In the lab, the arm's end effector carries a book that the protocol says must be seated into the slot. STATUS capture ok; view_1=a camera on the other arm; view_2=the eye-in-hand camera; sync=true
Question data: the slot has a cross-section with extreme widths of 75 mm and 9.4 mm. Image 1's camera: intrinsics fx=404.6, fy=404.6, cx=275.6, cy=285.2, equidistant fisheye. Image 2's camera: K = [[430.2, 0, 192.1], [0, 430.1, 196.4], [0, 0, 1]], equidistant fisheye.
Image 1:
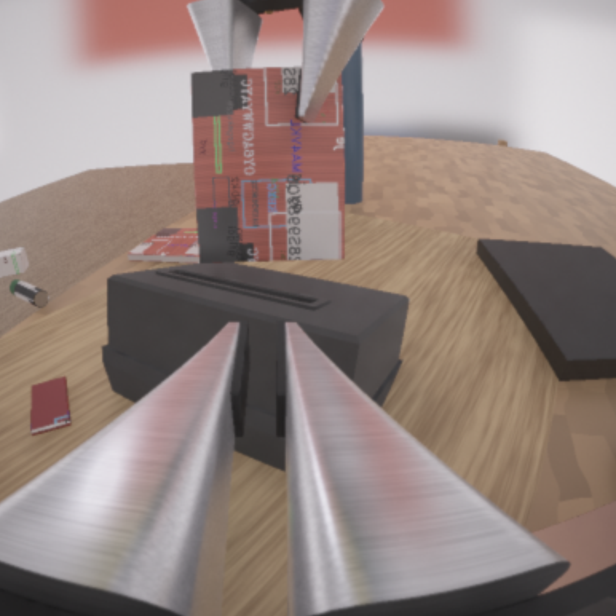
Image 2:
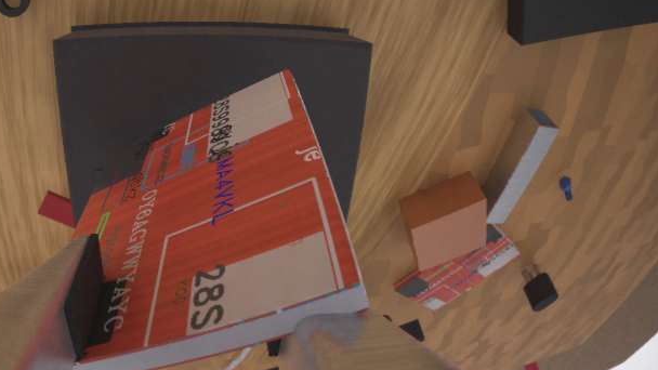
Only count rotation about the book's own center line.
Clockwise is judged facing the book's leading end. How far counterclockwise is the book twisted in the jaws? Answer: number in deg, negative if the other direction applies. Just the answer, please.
-29
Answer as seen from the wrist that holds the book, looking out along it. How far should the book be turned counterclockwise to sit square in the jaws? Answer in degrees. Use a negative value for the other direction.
-29
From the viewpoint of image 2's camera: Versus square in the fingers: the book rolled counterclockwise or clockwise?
counterclockwise
